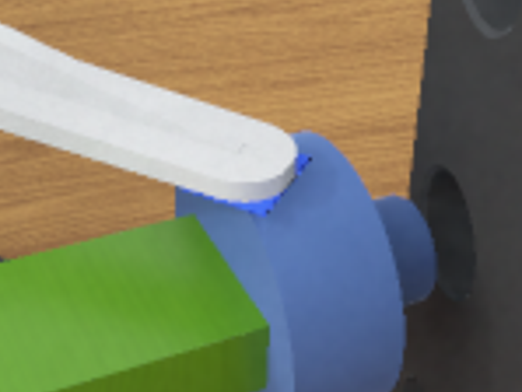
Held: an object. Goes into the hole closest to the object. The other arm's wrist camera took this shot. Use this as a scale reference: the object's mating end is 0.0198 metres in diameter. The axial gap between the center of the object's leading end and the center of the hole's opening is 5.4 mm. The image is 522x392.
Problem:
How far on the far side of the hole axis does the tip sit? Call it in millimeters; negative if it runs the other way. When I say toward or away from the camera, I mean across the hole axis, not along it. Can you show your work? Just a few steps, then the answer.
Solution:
Tip at (408, 247), hole at (446, 233)
Gap along the axis ≈ 5.4 mm
Pushed straight in, it lands at (436, 242)
Its miss has a component of 11.4 px away from the camera
Scale that way ≈ 2.02 px/mm
Offset = 11.4 / 2.02 = 5.6 mm
So: 5.6
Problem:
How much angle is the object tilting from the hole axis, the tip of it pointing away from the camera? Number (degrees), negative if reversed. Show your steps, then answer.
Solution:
If it were straight, the object would be seen about 71° from end-on
It's seen about 63° from end-on
Its rear end leans 71 - 63 = 8° towards the camera, so its tip points away from the camera
So: 8
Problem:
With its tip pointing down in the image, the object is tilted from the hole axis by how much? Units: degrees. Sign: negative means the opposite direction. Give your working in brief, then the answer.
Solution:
Tip at (408, 247)
50 mm back along its center line: (144, 323)
If it were straight, that would be at (131, 298)
The difference has a component of 26.4 px down in the image
At about 6.06 px/mm, that's 26.4 / 6.06 = 4.4 mm
Its rear end leans asin(4.4 / 50) = 5° that way, so its tip points up in the image
So: -5
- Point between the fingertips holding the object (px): (285, 303)
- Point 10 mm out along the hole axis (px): (393, 243)
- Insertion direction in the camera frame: [0.94, -0.19, 0.29]
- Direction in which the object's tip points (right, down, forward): [0.87, -0.27, 0.40]
